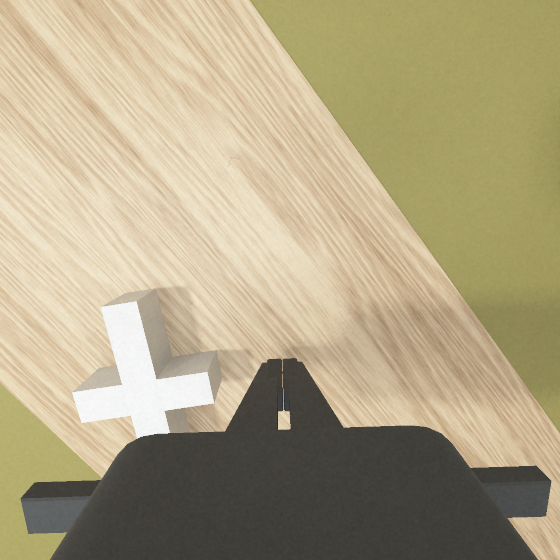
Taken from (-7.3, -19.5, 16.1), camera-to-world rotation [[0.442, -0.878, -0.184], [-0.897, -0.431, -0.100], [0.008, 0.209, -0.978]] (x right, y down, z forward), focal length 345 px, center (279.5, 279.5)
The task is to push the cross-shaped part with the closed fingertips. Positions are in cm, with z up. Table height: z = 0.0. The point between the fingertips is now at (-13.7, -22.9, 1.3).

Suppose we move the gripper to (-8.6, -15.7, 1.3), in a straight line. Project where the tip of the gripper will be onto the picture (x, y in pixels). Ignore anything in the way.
(180, 192)

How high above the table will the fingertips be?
1.3 cm

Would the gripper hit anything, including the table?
No
